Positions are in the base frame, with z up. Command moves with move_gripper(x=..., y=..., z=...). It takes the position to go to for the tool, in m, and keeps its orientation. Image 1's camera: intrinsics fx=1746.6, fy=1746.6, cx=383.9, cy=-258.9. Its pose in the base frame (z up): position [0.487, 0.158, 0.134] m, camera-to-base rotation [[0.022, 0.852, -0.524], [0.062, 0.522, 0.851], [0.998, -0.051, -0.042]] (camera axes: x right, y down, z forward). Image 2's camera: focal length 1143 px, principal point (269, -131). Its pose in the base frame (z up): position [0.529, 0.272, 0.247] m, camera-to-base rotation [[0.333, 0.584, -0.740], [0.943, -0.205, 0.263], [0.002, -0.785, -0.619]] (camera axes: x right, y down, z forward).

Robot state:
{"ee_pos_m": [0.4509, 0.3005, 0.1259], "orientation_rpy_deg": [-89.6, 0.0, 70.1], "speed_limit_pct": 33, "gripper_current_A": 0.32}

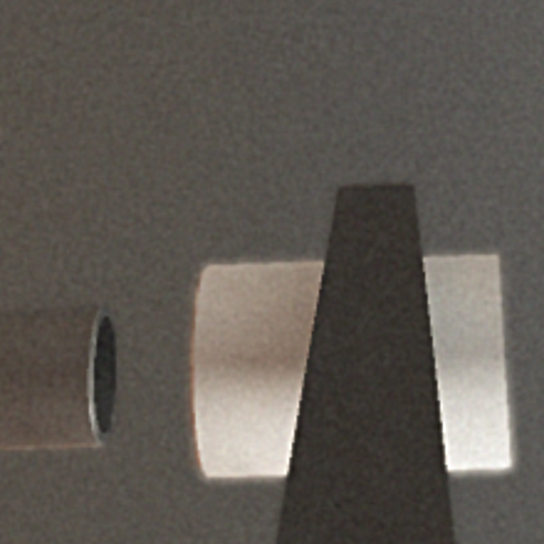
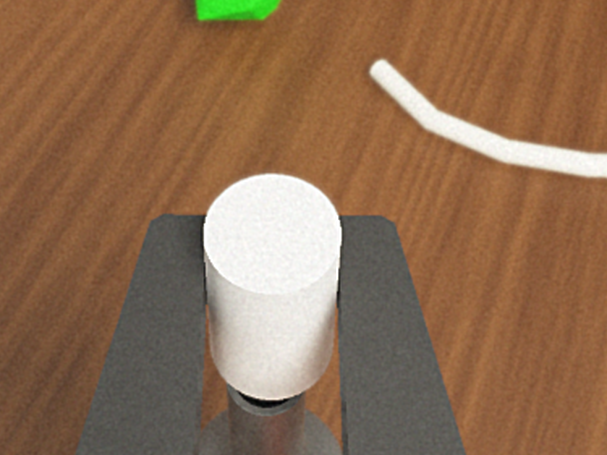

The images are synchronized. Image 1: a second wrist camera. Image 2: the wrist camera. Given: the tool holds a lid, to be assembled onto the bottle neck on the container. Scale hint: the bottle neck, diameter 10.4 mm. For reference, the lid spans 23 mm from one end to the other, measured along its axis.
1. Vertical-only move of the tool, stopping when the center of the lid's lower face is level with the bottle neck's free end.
move_gripper(x=0.4509, y=0.3005, z=0.1182)
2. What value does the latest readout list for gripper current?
0.32 A
